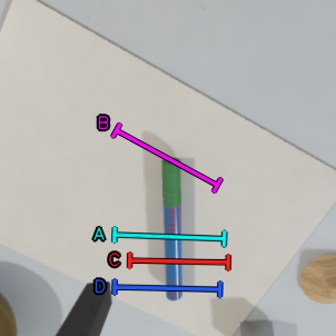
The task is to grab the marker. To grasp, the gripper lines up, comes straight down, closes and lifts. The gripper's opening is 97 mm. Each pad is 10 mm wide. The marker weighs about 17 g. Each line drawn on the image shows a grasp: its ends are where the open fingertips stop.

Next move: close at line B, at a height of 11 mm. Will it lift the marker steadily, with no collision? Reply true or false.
false
